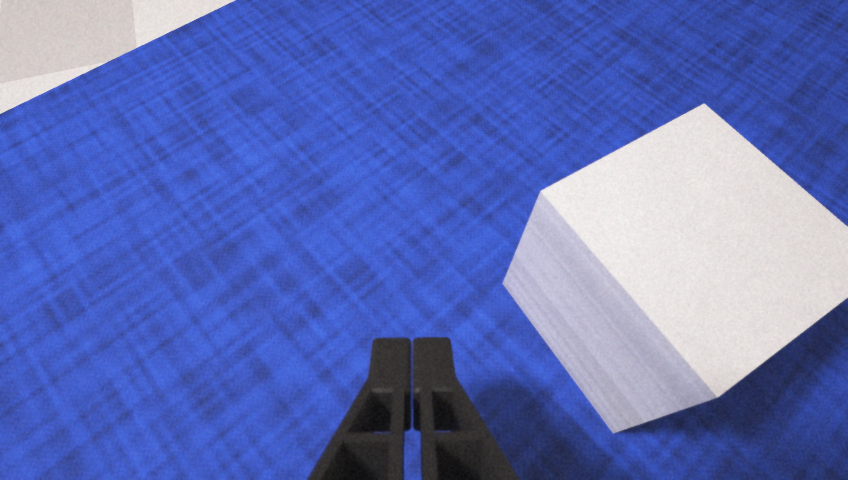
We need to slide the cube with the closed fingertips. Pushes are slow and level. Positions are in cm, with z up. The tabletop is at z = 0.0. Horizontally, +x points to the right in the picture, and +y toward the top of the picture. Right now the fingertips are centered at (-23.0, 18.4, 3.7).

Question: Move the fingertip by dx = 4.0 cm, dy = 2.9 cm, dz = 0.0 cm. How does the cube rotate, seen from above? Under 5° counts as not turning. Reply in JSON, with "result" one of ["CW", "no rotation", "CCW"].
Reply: {"result": "CW"}

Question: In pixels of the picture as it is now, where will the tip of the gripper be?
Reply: (585, 233)

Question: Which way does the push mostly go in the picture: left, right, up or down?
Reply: right

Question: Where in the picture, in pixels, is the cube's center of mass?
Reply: (656, 275)

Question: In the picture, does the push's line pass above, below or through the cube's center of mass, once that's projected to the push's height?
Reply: Above it

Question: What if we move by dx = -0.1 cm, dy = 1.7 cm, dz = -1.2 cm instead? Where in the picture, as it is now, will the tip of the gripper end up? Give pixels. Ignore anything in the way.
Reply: (410, 300)

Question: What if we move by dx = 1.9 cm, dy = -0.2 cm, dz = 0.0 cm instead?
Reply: (504, 368)

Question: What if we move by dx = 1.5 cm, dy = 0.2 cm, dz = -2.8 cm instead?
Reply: (470, 379)

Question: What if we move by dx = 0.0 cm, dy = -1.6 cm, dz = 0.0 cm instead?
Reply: (410, 441)

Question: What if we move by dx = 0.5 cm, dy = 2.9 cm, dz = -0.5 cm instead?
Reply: (436, 242)

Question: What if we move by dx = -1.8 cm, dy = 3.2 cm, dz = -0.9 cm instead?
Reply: (341, 236)
